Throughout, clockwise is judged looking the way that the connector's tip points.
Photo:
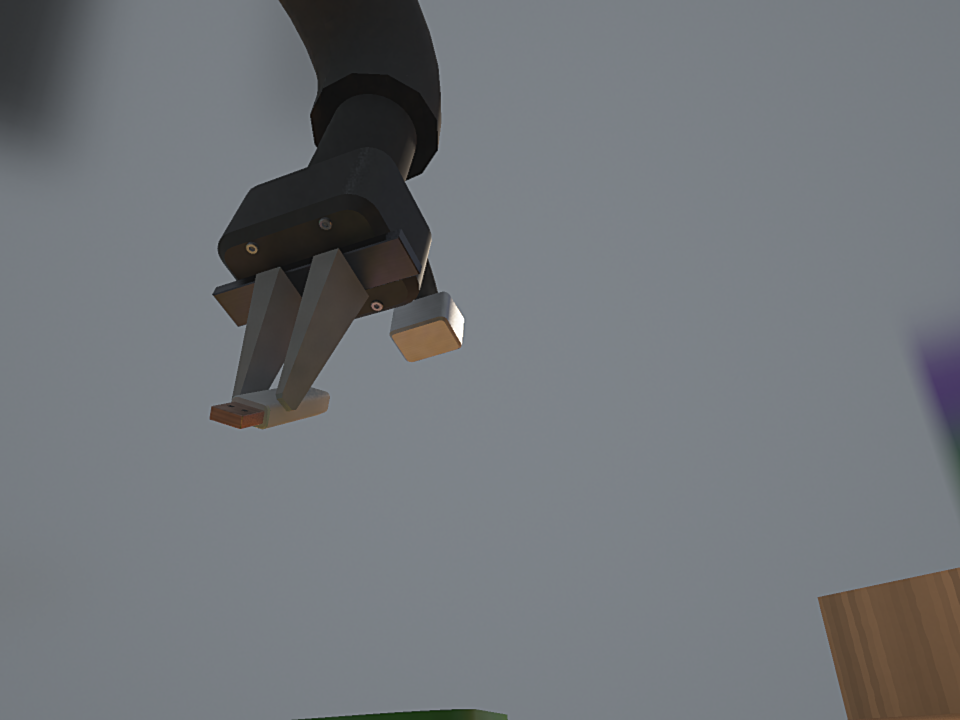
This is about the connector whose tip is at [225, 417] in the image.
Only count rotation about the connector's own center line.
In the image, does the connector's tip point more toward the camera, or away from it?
Toward
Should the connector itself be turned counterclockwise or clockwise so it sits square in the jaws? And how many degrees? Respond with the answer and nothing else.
Clockwise, 27°
